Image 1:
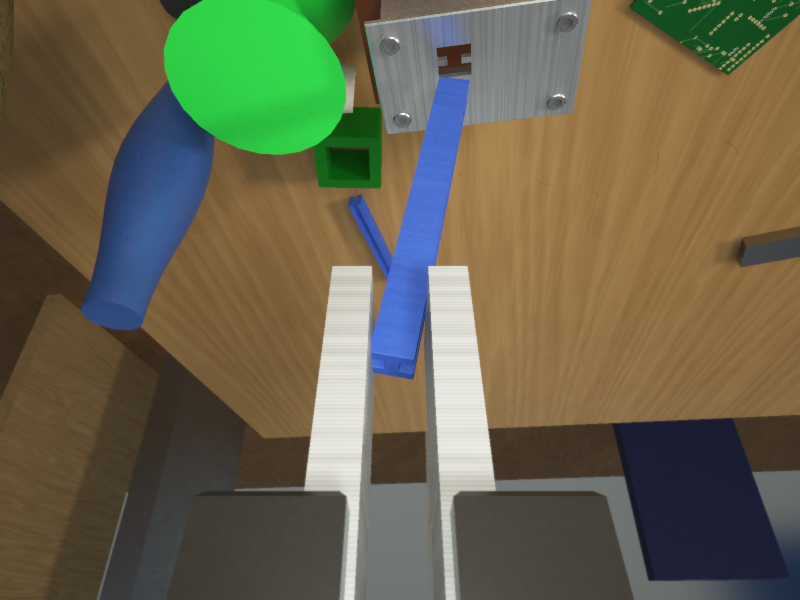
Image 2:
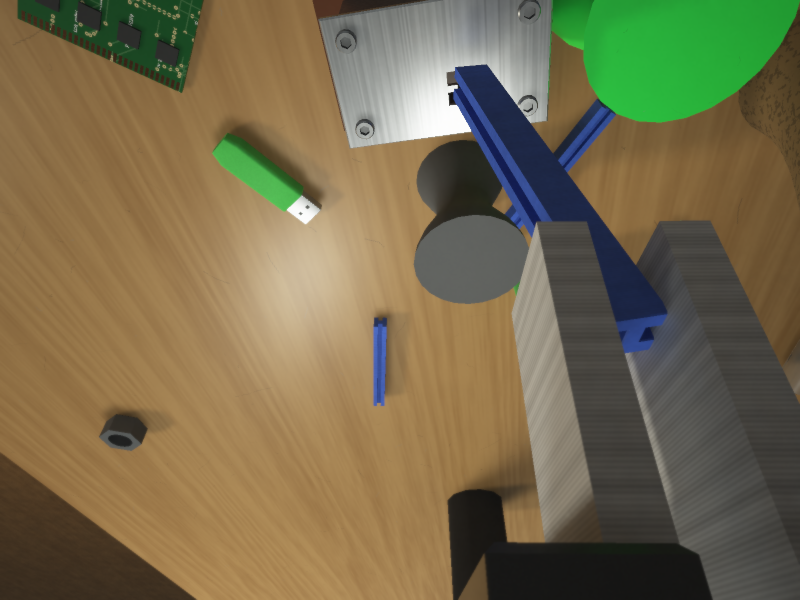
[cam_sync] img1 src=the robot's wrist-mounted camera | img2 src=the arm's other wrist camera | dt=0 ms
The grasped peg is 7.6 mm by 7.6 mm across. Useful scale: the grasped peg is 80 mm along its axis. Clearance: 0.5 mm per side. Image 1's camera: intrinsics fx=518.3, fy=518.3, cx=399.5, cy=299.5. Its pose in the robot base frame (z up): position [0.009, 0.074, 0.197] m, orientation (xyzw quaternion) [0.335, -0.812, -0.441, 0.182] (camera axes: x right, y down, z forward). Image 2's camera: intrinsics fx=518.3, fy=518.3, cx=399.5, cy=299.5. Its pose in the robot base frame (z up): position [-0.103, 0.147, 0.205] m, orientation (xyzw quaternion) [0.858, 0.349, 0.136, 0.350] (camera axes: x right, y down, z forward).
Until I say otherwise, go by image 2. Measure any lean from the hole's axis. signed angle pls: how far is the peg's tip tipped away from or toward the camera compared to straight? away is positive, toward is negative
-5°

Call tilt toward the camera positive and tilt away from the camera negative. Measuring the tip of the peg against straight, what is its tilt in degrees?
+5°

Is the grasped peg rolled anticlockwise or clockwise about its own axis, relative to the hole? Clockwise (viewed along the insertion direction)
Clockwise

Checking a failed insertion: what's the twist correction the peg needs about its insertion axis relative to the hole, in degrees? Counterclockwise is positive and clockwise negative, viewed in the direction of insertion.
8°

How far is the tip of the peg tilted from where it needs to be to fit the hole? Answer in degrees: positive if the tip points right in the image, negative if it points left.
-10°

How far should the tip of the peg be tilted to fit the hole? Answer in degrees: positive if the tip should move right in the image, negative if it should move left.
+10°

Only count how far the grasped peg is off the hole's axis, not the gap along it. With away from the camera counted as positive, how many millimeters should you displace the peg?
3.7 mm

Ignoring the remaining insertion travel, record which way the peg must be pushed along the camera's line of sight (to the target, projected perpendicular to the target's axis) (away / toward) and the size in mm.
Away, 3.7 mm
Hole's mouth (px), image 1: (454, 61)
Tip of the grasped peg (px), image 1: (453, 91)
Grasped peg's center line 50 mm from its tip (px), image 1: (421, 235)
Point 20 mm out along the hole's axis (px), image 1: (459, 111)
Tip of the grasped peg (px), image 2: (469, 81)
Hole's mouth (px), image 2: (464, 86)
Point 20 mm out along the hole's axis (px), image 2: (471, 122)
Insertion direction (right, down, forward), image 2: [0.01, -0.70, 0.72]
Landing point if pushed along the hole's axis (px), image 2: (467, 70)
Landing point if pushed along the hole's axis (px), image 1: (451, 75)

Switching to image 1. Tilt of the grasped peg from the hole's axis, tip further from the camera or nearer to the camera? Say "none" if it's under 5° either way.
none
